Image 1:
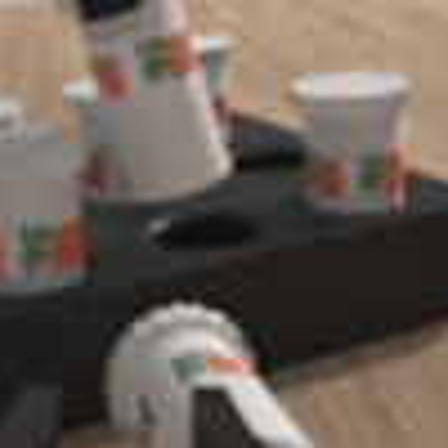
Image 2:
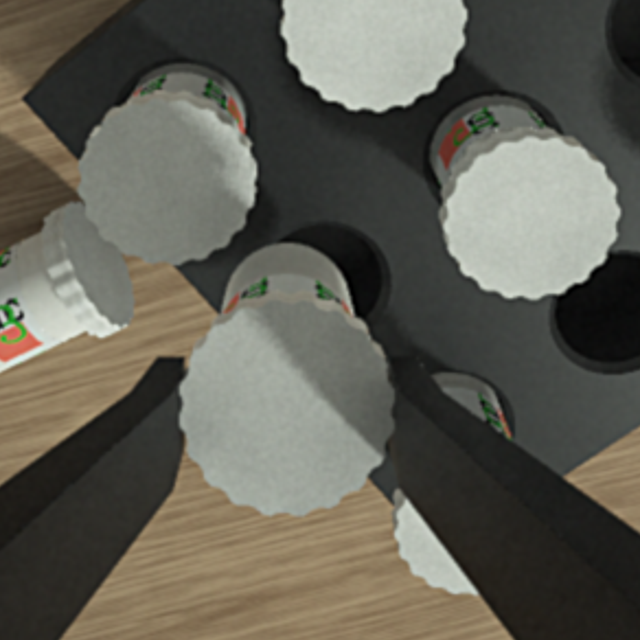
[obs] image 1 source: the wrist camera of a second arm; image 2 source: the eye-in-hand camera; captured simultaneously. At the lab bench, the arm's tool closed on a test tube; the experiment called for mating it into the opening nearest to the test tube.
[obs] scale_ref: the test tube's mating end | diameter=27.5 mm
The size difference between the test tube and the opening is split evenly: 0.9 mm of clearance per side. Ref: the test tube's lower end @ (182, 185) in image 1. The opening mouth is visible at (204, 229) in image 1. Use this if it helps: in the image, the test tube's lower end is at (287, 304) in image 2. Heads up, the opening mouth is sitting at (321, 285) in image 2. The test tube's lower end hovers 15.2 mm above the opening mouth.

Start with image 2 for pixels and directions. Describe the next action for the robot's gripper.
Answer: Swing the test tube's tail end 14° farther from the camera, pivoting on its tip. Move the test tube 8.2 mm right and 3.9 mm farther from the camera. Then push it straight in.
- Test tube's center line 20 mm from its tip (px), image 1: (159, 114)
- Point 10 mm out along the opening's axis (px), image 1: (201, 194)
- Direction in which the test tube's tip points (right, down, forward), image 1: [0.31, 0.95, 0.07]
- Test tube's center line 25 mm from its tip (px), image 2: (287, 339)
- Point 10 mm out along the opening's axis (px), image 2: (323, 306)
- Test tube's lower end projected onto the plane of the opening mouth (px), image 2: (286, 272)
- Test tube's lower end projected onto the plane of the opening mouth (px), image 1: (186, 239)
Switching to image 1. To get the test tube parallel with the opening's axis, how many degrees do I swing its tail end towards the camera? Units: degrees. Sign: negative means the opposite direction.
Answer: +3
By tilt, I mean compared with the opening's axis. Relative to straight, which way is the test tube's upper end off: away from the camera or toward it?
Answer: Its upper end is off away from the camera.
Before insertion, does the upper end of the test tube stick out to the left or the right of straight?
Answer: left
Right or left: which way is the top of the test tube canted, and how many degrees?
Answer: Left, 14 degrees
